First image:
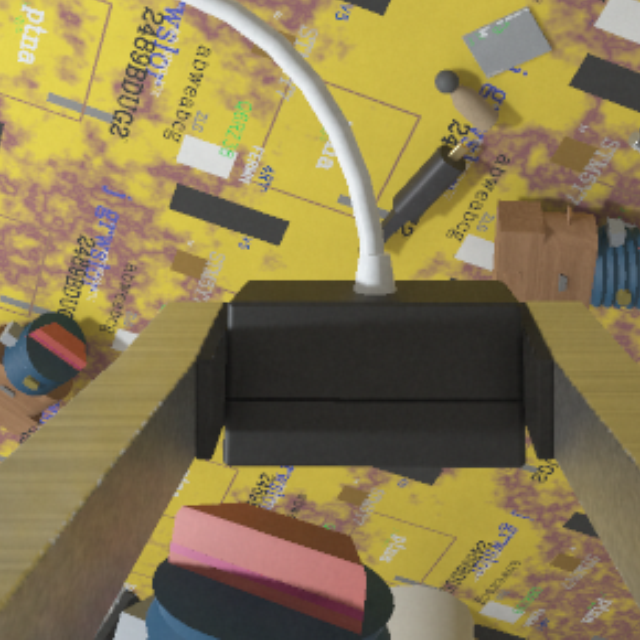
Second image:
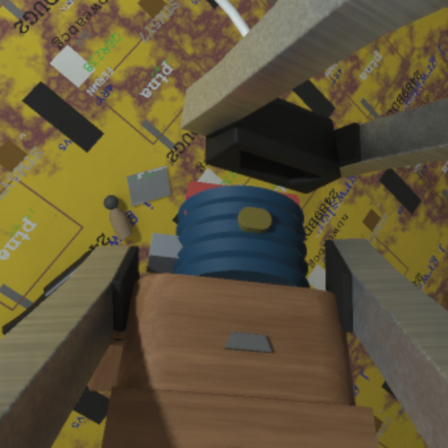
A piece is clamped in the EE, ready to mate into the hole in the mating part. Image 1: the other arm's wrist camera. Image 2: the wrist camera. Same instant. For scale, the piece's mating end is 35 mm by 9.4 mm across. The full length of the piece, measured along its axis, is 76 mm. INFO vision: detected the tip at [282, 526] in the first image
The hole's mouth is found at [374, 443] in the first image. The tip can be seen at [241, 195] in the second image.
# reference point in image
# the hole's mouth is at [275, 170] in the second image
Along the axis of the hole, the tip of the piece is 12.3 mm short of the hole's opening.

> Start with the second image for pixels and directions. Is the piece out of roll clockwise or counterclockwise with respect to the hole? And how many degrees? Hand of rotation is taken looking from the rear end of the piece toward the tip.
24 deg counterclockwise

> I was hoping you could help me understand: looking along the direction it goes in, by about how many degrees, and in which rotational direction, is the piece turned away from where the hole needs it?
24° counterclockwise
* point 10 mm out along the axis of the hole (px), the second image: [276, 198]

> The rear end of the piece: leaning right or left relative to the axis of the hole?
left
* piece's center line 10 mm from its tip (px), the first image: [273, 597]

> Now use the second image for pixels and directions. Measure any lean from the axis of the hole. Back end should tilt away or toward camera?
away

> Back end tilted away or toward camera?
toward

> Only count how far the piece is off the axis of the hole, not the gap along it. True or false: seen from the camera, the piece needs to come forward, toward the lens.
False

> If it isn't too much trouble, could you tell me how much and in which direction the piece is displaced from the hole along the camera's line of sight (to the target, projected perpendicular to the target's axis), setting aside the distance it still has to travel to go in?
9 mm toward the camera

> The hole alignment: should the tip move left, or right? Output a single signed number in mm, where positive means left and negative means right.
-11
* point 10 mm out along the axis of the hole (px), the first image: [374, 510]
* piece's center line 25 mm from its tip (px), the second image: [239, 275]
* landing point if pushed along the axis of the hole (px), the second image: [240, 159]
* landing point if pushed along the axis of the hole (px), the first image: [283, 443]
